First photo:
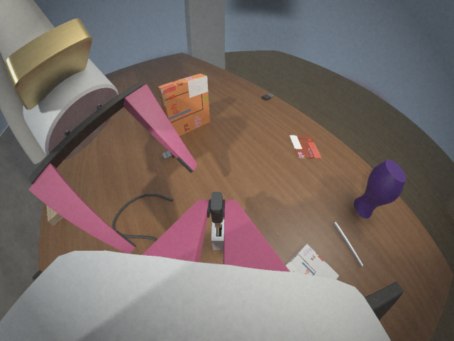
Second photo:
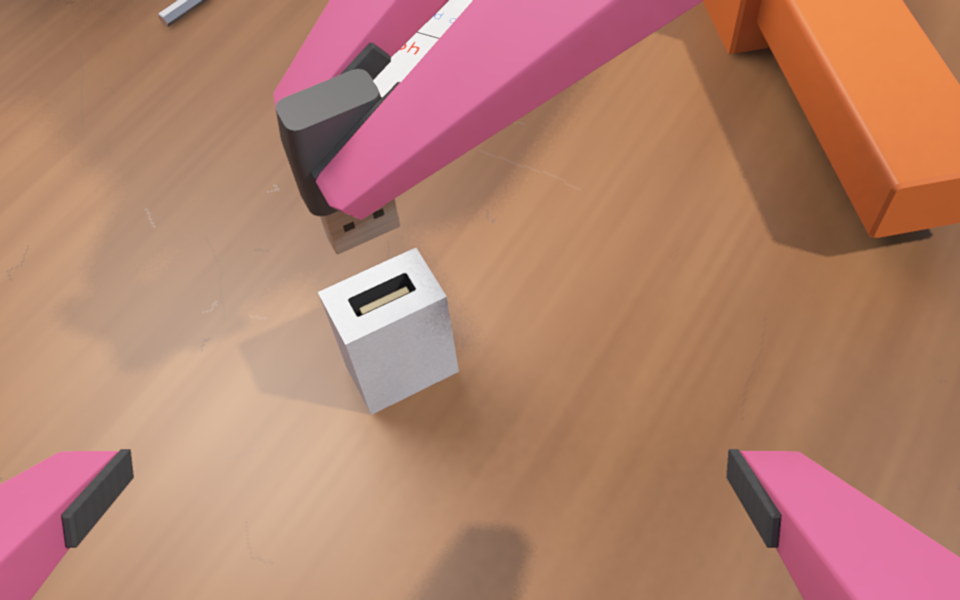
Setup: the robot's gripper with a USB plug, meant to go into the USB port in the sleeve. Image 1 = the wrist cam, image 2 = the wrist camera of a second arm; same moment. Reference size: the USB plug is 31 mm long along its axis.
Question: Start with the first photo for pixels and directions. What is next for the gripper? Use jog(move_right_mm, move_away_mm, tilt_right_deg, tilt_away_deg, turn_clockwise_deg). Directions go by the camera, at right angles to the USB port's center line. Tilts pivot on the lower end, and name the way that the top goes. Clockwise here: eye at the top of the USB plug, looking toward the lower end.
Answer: jog(0.0, -0.2, 0, 0, 0)
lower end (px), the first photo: (218, 220)
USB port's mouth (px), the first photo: (219, 230)
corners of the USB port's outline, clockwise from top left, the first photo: (216, 223), (221, 223), (221, 236), (216, 236)
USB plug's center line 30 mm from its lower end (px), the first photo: (216, 201)
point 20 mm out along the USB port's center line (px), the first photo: (218, 220)
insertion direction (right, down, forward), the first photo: [0.00, 0.67, 0.74]
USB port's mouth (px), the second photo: (381, 294)
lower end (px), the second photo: (364, 232)
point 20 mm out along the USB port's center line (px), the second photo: (364, 229)
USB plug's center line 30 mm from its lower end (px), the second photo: (328, 102)
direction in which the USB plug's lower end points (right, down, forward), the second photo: [0.06, 0.55, 0.83]
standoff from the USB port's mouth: 19.2 mm
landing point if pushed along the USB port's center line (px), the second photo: (381, 294)
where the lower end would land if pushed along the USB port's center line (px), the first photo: (219, 230)

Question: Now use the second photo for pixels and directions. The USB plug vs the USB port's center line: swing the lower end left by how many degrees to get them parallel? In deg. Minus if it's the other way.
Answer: 0

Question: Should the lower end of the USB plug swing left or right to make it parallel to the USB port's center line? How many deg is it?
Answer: 0°
